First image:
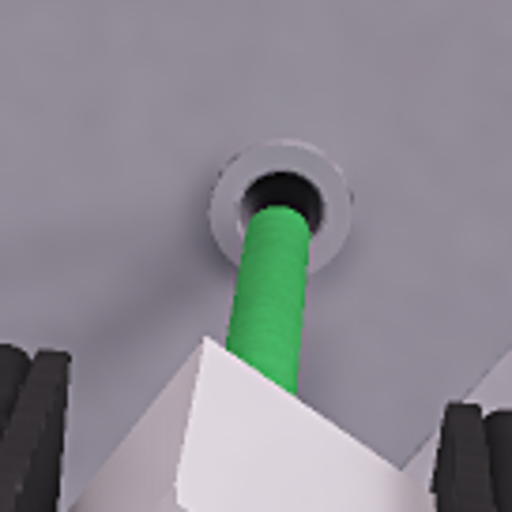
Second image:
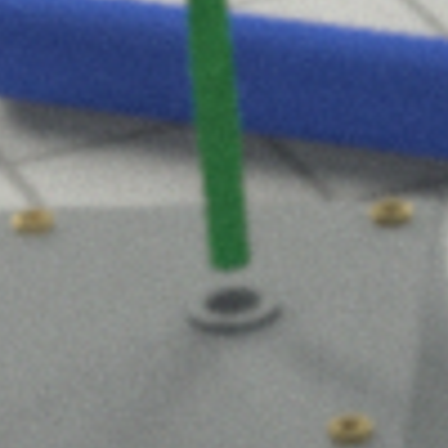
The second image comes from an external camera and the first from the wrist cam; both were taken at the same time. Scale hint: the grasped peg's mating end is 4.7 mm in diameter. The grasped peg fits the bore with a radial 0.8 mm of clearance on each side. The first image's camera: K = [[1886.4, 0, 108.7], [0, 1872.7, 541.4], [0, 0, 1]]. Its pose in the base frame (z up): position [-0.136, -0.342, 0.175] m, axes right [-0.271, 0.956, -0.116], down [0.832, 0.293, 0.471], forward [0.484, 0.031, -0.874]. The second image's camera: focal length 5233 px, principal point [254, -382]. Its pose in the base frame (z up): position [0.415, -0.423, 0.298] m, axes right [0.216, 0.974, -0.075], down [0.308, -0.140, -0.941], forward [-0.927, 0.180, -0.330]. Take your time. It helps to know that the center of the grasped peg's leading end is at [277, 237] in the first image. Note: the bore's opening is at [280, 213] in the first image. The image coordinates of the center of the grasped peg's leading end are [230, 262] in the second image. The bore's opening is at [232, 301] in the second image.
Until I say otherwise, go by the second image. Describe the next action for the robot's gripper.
It's lined up and straight, so push it straight in.
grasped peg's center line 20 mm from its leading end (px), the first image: [263, 341]
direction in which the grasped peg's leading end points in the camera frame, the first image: [0.12, -0.47, 0.87]
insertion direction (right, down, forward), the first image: [0.12, -0.47, 0.87]
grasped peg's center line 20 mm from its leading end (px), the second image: [215, 95]
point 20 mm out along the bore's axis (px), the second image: [218, 134]
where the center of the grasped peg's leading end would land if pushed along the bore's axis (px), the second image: [233, 301]
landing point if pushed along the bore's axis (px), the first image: [280, 216]
